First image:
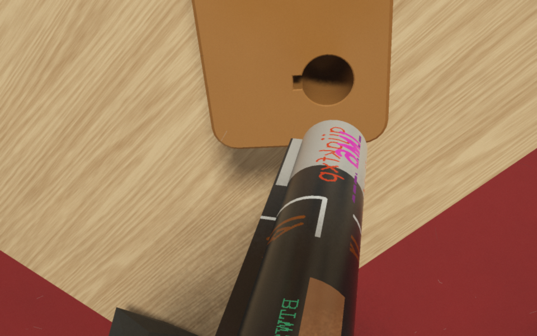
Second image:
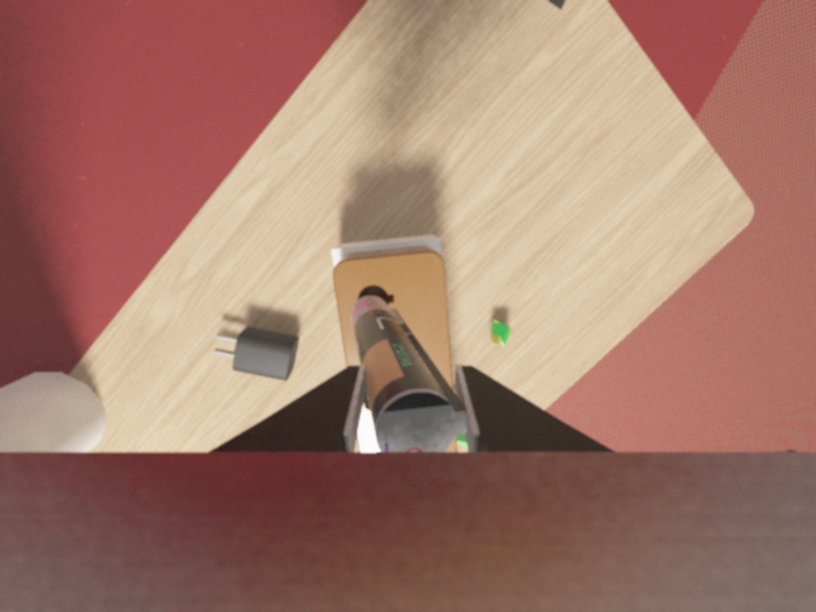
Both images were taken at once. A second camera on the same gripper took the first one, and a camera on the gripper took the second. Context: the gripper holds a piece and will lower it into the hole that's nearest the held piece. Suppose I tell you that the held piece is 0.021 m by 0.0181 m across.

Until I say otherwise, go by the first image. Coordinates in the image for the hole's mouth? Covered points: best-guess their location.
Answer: (327, 81)
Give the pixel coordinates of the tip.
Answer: (333, 150)
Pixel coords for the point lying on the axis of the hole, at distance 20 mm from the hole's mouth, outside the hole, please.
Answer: (329, 102)
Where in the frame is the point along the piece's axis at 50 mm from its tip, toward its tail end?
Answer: (308, 275)
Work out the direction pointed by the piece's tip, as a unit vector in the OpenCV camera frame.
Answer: [0.21, -0.49, 0.84]
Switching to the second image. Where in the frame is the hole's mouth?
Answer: (373, 300)
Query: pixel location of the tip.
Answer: (370, 314)
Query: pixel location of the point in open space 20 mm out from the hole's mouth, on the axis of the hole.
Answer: (372, 309)
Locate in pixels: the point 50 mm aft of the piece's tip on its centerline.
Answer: (386, 354)
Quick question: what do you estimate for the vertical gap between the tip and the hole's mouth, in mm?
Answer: 44.1 mm
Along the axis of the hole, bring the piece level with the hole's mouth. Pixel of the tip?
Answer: (372, 293)
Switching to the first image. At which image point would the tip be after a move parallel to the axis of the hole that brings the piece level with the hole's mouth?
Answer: (327, 92)
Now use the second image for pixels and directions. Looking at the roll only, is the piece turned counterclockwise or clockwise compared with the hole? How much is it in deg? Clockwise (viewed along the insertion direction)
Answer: clockwise, 5°
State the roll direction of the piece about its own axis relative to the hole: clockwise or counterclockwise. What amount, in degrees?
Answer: clockwise, 5°
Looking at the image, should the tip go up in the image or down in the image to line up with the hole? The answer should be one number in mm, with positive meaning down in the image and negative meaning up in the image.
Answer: 4.1
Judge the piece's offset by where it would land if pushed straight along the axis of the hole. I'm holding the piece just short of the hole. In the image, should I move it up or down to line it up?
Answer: down
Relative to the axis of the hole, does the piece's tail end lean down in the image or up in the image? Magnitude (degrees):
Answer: 0°
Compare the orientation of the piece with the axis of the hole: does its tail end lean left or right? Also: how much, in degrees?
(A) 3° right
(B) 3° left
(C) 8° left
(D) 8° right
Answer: D
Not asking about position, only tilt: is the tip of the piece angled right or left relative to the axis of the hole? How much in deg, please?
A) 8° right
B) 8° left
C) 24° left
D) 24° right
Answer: B
